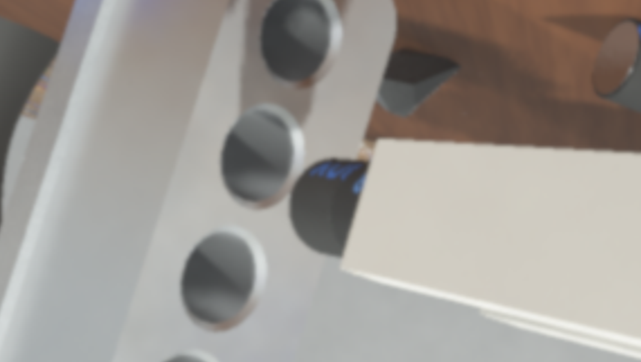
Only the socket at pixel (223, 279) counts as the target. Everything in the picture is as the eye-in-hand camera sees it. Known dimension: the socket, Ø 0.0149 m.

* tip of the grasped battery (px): (332, 206)
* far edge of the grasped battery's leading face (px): (374, 219)
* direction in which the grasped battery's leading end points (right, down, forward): [-0.32, 0.00, 0.95]
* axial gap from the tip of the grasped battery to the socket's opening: 22.6 mm
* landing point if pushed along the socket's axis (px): (238, 182)

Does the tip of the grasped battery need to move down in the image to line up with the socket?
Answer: yes

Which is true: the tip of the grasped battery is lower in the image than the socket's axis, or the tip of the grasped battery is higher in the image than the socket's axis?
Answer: higher

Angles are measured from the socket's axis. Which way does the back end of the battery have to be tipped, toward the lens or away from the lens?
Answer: Away from the lens

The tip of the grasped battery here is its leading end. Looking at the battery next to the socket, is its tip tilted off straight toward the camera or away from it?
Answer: Its tip is tilted off away from the camera.
